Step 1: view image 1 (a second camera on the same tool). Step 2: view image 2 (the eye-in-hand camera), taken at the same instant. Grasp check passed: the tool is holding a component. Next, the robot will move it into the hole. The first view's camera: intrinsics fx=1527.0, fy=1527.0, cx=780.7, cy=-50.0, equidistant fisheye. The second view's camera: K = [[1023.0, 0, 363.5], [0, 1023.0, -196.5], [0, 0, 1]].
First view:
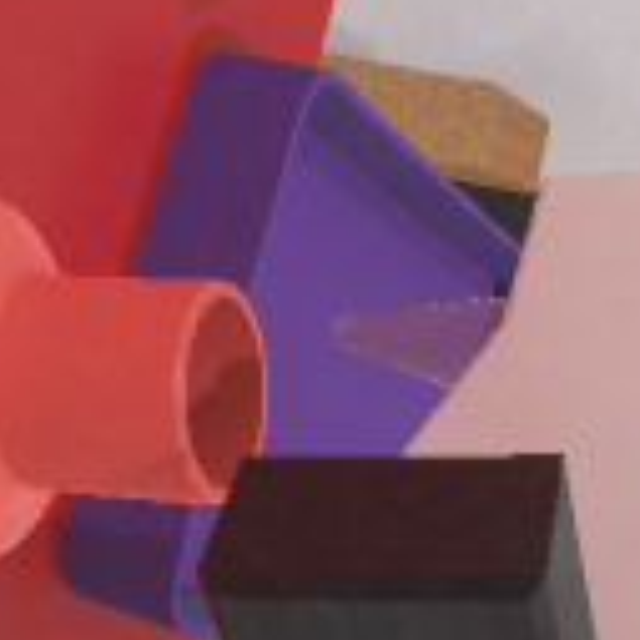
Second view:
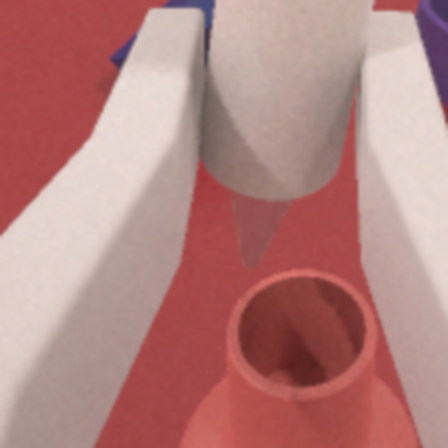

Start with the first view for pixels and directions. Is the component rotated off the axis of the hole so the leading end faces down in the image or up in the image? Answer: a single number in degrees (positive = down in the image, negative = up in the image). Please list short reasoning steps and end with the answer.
Leading end at [336, 330]
10 mm back along its center line: [444, 344]
If it were straight, that would be at [443, 331]
The difference has a component of 12.2 px down in the image
At about 11.31 px/mm, that's 12.2 / 11.31 = 1.1 mm
Its back end leans asin(1.1 / 10) = 6° that way, so its leading end points up in the image
Answer: -6
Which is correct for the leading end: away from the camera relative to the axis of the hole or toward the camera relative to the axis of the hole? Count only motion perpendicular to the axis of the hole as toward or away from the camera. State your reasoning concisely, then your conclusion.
The first view: leading end at [336, 330], hole at [226, 393]
The second view: leading end at [250, 261], hole at [302, 328]
Let g be the gap along the axis, d the offset away from the first view's camera, and s the offset downward in the first view
s ≈ -6.1 mm
In the first view it looks 9.8 mm out along the axis: 0.91 g + 0.41 d + 0.01 s = 9.8
In the second view it looks -7.3 mm across the axis (right is positive): 0.58 d + 0.82 s = -7.3
Solving: g = 12.6 mm, d = -4.0 mm
Answer: Toward
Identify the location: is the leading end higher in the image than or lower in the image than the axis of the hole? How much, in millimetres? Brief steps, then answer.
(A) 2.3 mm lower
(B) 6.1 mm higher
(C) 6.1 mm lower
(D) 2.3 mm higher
Leading end at [336, 330], hole at [226, 393]
Gap along the axis ≈ 12.5 mm
Pushed straight in, it lands at [209, 326]
Its miss has a component of 65.8 px up in the image
Scale that way ≈ 10.75 px/mm
Offset = 65.8 / 10.75 = 6.1 mm
Answer: B
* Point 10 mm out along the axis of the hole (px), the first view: [325, 397]
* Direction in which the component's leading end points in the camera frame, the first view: [-1.00, -0.08, 0.01]
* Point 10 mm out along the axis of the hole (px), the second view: [303, 276]
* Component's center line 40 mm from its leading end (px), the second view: [291, 19]
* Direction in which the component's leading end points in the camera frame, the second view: [-0.17, 0.91, 0.38]
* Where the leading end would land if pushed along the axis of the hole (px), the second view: [250, 327]
